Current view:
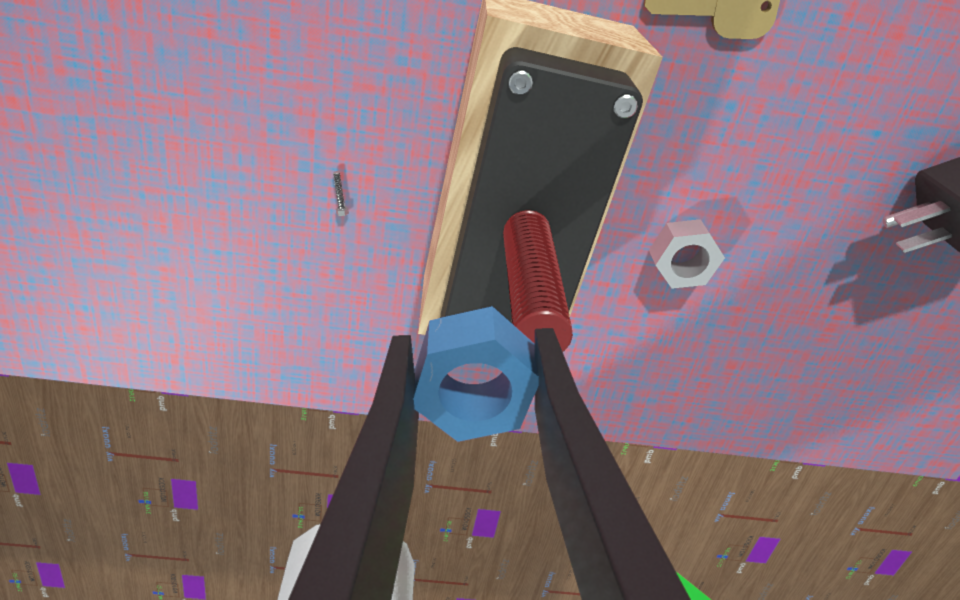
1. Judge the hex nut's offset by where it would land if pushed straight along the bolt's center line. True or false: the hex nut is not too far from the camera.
True

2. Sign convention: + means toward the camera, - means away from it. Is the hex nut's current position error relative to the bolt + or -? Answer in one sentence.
The error is +.

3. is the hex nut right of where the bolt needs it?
no

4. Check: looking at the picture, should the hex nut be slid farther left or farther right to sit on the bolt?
Farther right

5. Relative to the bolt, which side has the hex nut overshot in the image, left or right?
Left

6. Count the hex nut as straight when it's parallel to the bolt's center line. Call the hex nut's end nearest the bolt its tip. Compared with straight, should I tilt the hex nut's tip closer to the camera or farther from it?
Closer to the camera.
